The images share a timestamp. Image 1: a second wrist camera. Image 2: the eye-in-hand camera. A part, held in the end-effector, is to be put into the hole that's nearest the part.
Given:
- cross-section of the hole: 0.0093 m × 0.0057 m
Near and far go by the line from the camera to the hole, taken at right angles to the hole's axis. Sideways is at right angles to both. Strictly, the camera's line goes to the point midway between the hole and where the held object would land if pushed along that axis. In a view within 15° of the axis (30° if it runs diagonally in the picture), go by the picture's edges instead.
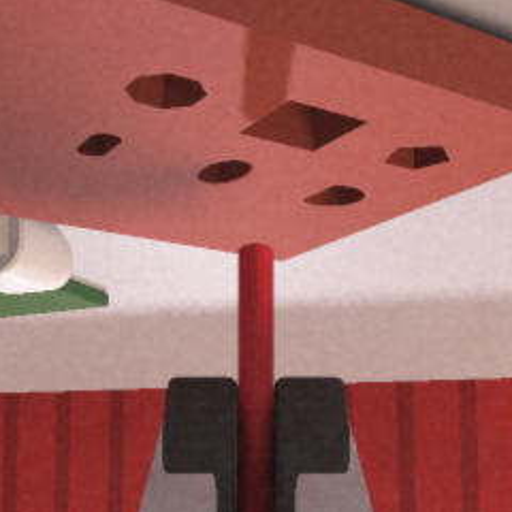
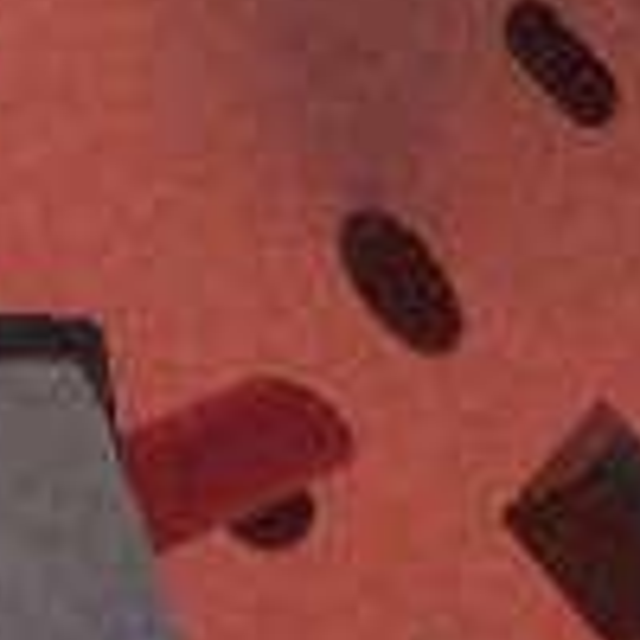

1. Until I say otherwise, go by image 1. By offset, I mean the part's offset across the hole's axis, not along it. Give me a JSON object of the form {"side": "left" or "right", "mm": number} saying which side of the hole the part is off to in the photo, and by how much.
{"side": "right", "mm": 4}
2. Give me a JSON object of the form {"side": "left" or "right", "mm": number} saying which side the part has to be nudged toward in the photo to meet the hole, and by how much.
{"side": "left", "mm": 4}
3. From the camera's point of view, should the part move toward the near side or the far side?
Toward the far side.
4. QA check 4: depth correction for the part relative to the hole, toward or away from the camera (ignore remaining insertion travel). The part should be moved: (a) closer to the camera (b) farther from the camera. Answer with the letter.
b
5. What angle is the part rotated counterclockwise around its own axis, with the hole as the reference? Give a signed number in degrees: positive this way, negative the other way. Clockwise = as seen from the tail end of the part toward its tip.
33
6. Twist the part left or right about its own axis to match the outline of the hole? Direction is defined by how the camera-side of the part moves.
right
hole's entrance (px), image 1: [224, 172]
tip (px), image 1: [255, 252]
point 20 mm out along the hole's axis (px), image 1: [223, 325]
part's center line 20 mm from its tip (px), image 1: [255, 410]
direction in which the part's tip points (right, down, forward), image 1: [0.00, -0.99, 0.11]
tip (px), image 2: [293, 424]
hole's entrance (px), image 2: [399, 282]
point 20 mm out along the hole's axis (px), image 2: [146, 384]
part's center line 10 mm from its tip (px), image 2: [160, 482]
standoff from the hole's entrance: 11 mm
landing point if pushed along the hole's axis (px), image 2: [427, 365]
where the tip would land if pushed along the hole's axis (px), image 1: [255, 166]
